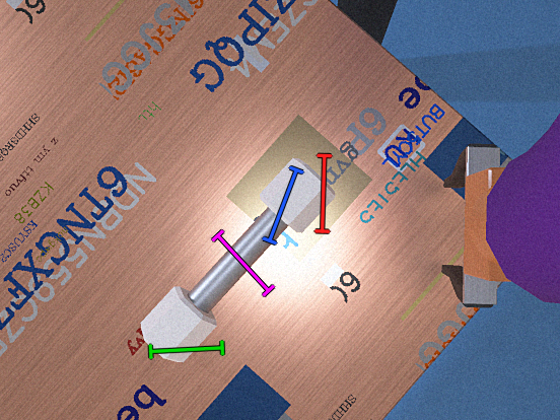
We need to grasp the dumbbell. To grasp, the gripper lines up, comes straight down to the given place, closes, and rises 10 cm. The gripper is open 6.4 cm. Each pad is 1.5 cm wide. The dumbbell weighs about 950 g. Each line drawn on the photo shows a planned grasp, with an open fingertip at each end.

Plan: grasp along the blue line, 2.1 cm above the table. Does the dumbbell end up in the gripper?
No
